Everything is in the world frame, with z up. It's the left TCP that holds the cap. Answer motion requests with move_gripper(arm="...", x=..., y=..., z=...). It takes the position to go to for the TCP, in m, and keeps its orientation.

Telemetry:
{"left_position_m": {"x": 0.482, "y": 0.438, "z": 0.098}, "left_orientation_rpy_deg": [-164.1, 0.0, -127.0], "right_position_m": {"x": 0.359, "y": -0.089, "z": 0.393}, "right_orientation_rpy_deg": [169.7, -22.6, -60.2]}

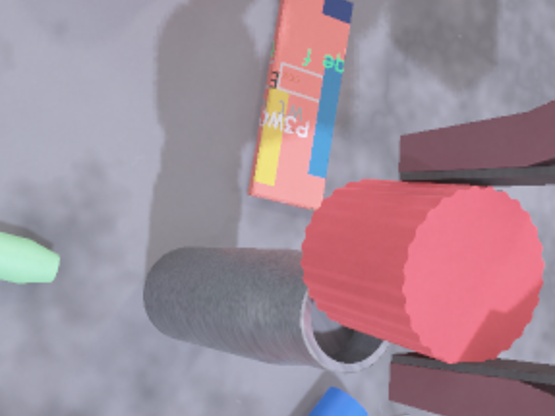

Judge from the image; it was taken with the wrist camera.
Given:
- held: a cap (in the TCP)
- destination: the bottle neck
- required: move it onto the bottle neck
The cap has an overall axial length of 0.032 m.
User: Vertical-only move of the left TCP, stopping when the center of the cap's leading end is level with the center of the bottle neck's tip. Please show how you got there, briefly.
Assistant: Now at {"x": 0.482, "y": 0.438, "z": 0.098}
Move by {"x": 0.000, "y": 0.000, "z": -0.003}
x: 0.482 + 0.000 = 0.482
y: 0.438 + 0.000 = 0.438
z: 0.098 - 0.003 = 0.095
=> move_gripper(arm="left", x=0.482, y=0.438, z=0.095)
